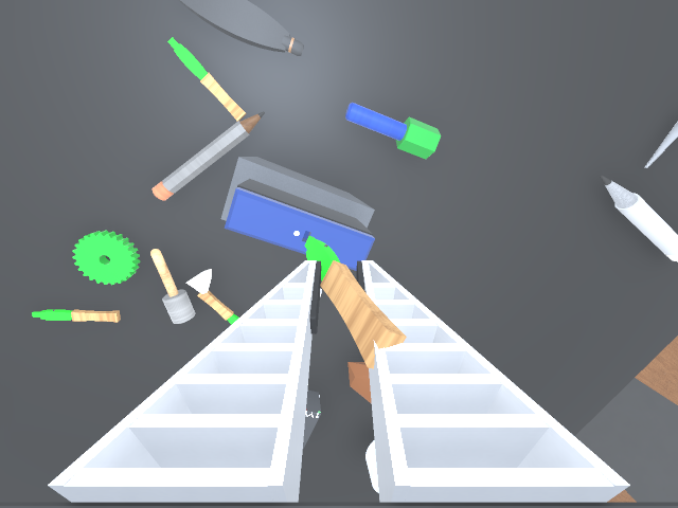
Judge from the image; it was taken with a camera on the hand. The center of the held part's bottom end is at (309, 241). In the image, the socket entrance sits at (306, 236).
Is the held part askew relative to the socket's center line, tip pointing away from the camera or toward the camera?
Toward
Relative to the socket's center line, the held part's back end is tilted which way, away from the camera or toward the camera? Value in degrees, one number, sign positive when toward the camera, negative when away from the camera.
-7
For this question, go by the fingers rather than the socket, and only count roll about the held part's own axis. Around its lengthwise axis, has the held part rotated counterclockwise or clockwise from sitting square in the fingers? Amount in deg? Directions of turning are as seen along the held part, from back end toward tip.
Clockwise, 29°
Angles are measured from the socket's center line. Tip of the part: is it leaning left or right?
Left.
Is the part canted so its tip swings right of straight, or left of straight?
Left
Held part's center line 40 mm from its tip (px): (352, 302)
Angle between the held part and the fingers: 21°
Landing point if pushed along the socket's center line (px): (307, 233)
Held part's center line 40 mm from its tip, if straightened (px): (319, 292)
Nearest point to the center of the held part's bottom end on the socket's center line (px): (308, 245)
